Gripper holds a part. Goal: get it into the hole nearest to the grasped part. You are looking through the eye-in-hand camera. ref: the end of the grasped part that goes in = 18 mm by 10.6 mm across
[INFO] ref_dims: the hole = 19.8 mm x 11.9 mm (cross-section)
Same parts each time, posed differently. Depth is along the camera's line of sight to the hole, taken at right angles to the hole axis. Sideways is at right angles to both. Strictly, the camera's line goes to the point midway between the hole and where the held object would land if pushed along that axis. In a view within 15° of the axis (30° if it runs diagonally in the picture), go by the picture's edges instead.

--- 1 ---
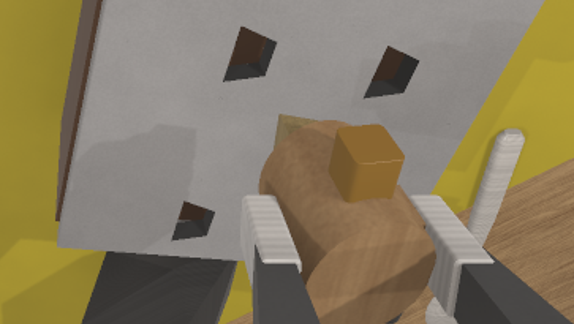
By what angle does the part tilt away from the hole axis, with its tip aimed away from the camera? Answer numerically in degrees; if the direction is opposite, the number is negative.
-2
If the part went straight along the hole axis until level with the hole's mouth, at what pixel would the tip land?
(263, 65)

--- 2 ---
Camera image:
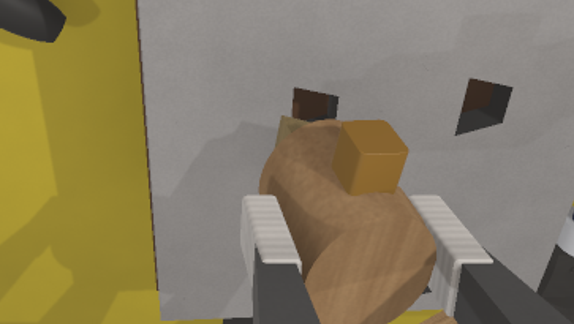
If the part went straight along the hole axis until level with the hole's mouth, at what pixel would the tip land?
(284, 111)

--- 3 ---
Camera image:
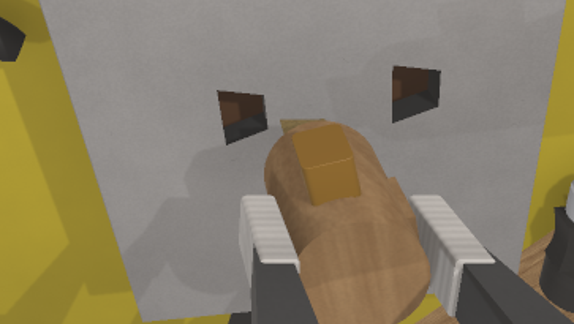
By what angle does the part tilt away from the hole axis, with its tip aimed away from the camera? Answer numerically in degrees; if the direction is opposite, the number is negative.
1
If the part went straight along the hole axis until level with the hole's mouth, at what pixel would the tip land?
(297, 107)

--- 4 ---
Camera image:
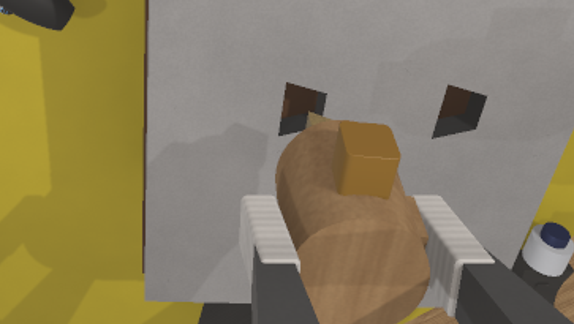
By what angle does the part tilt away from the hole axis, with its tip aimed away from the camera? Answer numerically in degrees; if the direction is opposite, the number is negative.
3
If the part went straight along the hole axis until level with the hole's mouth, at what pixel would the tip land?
(304, 86)

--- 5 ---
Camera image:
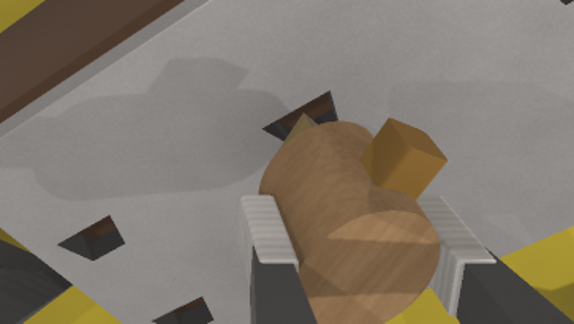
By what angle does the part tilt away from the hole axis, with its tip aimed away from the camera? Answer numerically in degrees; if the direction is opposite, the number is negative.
4
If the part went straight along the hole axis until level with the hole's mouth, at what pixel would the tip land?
(299, 135)

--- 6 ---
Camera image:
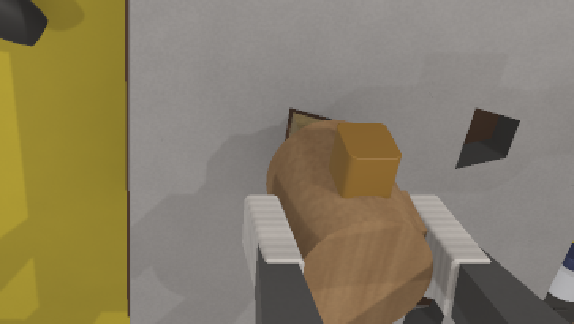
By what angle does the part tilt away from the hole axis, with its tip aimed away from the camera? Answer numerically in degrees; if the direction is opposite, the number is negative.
0
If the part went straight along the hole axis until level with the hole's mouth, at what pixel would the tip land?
(309, 139)

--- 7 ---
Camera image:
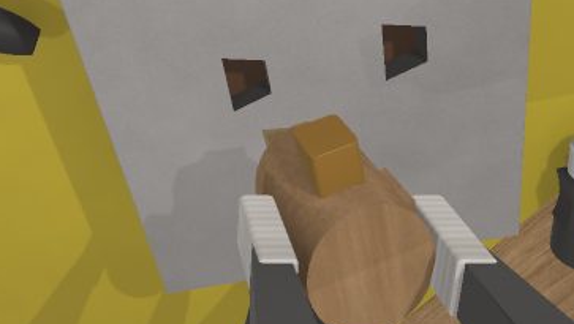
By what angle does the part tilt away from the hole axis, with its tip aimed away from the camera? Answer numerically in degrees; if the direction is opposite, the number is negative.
4
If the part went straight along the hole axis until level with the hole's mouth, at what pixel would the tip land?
(266, 82)
